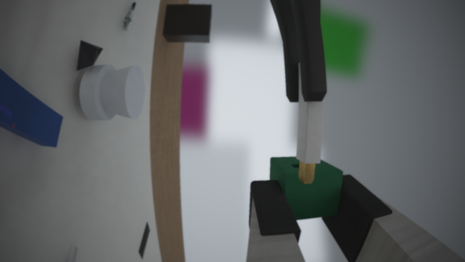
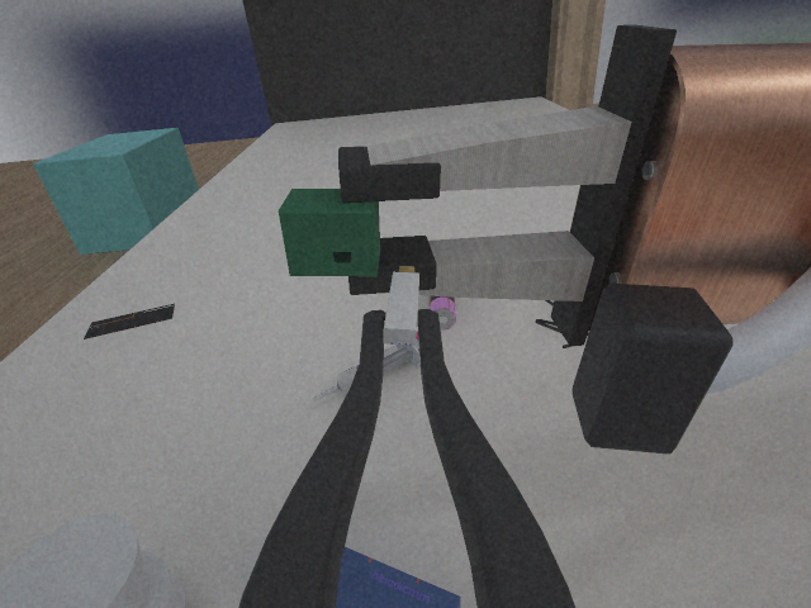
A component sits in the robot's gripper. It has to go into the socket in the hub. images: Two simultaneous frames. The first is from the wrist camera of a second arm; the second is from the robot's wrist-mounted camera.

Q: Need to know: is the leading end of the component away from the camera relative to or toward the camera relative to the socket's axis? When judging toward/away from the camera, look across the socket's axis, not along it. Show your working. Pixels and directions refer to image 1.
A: Image 1: tip at (305, 181), socket at (296, 165)
Image 2: tip at (407, 269), socket at (342, 257)
Let g be the gap along the axis, d the offset away from image 1's camera, and s the offset to the right in image 1
s ≈ 2.9 mm
In image 1 it looks -4.1 mm out along the axis: 0.97 g + 0.25 d - 0.01 s = -4.1
In image 2 it looks 17.9 mm across the axis (right is positive): -1.0 d + 0.04 s = 17.9
Solving: g = 0.4 mm, d = -17.8 mm
Final answer: toward
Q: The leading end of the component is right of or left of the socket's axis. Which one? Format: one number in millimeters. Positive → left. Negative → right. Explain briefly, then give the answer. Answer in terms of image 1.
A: Tip at (305, 181), socket at (296, 165)
Gap along the axis ≈ 0.4 mm
Pushed straight in, it lands at (305, 183)
Its miss has a component of 9.5 px right
Scale that way ≈ 3.27 px/mm
Offset = 9.5 / 3.27 = 2.9 mm
Final answer: -2.9
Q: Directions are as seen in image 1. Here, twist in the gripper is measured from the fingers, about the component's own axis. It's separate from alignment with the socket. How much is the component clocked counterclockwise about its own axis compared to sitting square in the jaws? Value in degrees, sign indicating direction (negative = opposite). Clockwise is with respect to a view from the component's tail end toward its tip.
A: -2
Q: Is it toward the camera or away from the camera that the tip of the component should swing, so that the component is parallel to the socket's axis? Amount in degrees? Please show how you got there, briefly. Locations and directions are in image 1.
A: If it were straight, the component would be seen about 71° from end-on
It's seen about 74° from end-on
Its tail end leans 74 - 71 = 3° away from the camera, so its tip points toward the camera
Final answer: away, 3°
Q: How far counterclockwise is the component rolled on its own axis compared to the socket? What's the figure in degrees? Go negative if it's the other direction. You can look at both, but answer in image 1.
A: -2
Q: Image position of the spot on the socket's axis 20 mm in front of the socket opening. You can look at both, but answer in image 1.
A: (298, 106)
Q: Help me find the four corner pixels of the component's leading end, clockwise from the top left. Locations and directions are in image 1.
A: (299, 180), (307, 179), (311, 183), (303, 183)
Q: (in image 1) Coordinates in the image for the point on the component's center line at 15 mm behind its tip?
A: (309, 123)
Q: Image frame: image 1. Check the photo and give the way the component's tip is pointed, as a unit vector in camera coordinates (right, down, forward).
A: [-0.04, 1.00, 0.05]
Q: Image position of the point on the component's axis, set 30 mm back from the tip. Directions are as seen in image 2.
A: (399, 334)
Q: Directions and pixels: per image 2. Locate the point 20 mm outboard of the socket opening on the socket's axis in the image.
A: (331, 298)
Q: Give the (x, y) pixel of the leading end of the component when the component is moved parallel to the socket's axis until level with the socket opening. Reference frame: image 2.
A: (407, 269)
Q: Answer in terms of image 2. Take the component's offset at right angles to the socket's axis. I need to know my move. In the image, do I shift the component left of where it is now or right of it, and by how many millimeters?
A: Left of it, 18.0 mm
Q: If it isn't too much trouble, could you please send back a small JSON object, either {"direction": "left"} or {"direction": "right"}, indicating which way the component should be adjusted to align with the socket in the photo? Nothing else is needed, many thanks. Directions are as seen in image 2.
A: {"direction": "left"}
